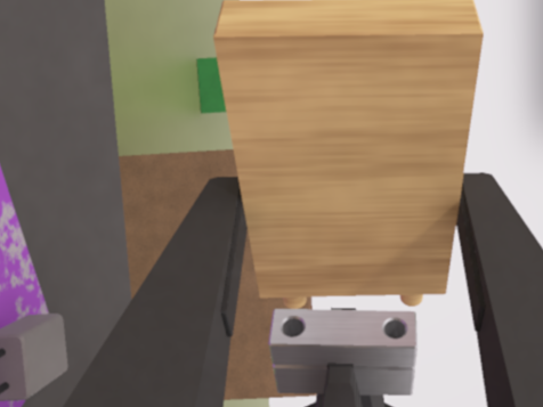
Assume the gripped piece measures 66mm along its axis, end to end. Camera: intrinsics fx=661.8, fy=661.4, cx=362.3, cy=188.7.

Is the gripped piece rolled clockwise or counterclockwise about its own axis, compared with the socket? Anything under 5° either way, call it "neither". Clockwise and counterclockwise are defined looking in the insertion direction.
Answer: neither
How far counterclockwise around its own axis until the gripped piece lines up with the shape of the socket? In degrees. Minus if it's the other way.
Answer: -3
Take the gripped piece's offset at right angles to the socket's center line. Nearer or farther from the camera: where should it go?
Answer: farther
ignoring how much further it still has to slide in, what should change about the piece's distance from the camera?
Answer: make it farther
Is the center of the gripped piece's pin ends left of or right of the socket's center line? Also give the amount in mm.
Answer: Right, 2 mm
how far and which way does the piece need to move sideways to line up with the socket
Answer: 2 mm left
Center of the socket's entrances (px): (343, 327)
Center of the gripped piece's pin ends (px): (353, 300)
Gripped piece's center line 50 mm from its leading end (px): (350, 108)
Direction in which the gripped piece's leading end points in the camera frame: [0.00, 0.72, 0.70]
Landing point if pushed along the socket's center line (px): (354, 352)
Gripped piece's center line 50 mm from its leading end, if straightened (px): (350, 108)
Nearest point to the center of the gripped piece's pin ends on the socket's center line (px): (342, 274)
